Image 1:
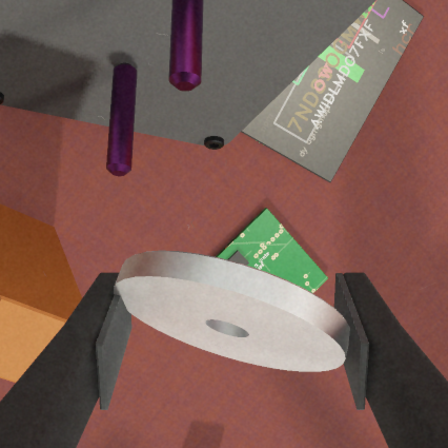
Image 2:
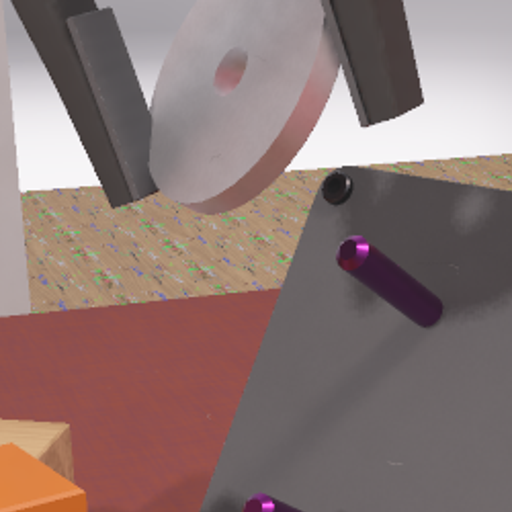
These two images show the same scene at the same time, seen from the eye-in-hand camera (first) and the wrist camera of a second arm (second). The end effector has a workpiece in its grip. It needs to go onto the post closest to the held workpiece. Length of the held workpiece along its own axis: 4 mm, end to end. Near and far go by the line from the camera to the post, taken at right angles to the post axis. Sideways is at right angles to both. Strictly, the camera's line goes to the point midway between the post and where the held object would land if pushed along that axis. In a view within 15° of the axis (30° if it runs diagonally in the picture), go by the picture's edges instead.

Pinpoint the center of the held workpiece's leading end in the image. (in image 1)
(234, 304)

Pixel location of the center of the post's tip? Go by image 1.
(184, 86)

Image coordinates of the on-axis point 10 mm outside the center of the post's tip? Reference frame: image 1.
(183, 132)

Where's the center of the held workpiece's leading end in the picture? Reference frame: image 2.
(253, 85)

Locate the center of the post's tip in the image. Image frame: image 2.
(348, 249)

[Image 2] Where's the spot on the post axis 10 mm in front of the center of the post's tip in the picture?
(317, 226)

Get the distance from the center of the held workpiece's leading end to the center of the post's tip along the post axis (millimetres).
44 mm

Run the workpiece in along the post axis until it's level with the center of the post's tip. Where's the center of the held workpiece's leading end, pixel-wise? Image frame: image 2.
(398, 210)

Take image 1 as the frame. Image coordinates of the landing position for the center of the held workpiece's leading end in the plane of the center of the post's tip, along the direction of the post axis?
(236, 74)

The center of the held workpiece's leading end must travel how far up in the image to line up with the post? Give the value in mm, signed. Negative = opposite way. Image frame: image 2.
-10

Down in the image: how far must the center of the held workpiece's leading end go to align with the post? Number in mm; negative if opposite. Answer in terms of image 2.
10

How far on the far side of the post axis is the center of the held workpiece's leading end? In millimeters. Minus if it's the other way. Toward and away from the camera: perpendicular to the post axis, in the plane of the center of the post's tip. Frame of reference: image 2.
-3

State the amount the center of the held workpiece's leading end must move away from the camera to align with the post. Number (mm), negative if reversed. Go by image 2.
3

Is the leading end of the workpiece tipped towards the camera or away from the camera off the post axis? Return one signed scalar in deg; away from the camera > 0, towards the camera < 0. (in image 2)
-15

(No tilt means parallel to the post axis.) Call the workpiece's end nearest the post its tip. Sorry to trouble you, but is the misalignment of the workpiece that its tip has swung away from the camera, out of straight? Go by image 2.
No

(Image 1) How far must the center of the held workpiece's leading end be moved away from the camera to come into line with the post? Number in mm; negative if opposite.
5

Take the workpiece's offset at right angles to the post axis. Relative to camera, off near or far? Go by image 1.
Near

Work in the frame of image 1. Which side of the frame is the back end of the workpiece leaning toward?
Left

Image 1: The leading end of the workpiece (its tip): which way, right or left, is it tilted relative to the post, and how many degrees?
Right, 16°

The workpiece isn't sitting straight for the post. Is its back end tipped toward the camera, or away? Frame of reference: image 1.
Toward

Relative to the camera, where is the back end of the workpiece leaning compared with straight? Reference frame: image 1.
Toward the camera
